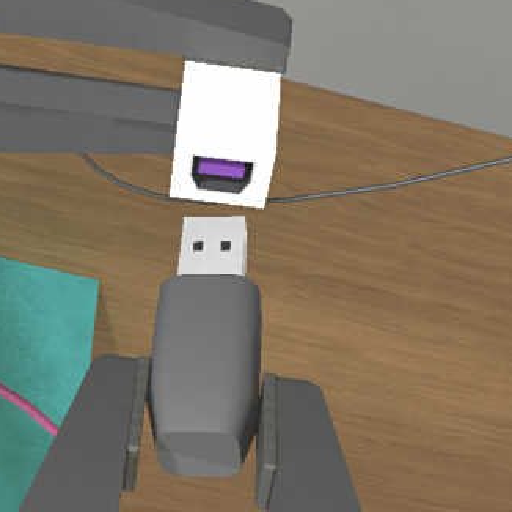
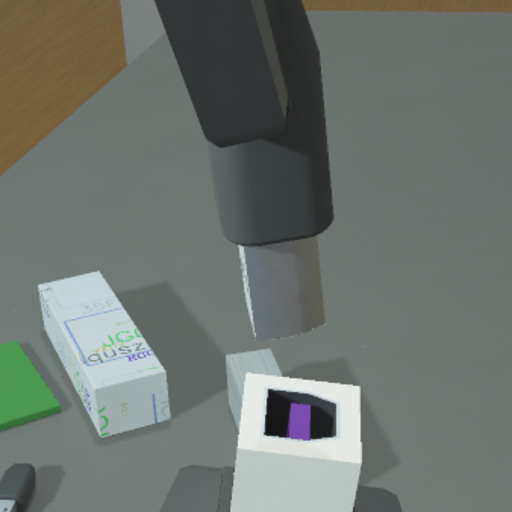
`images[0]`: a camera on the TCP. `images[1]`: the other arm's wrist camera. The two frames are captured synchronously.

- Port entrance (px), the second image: (300, 415)
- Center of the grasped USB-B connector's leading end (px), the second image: (285, 317)
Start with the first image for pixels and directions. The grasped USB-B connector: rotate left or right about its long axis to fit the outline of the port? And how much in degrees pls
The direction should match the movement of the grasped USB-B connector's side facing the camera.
Right, 11°
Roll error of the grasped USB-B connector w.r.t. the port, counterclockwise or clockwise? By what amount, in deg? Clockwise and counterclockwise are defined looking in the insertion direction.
Counterclockwise, 11°
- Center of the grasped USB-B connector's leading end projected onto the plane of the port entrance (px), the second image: (273, 412)
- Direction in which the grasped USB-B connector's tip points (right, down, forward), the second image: [0.14, 0.85, 0.51]
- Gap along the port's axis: 12.4 mm
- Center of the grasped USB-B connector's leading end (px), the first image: (216, 236)
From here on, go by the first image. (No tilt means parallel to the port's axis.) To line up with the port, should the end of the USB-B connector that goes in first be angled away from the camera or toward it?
toward
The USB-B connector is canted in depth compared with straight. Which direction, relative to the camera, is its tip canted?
Away from the camera
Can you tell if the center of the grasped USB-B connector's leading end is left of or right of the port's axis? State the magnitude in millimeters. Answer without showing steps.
Right, 0.2 mm
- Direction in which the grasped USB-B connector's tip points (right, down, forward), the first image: [0.13, -0.63, 0.77]
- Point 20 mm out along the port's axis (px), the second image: (324, 257)
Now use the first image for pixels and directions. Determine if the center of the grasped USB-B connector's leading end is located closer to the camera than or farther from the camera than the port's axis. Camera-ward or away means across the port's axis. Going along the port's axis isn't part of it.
Closer
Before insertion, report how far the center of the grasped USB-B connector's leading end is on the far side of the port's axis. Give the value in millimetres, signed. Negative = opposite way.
-3.0
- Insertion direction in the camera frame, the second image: [-0.07, 0.85, 0.53]
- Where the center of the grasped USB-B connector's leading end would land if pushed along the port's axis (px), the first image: (223, 162)
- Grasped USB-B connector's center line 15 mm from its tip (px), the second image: (270, 187)
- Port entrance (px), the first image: (221, 175)
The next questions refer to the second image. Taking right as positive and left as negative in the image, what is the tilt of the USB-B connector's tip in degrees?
12°
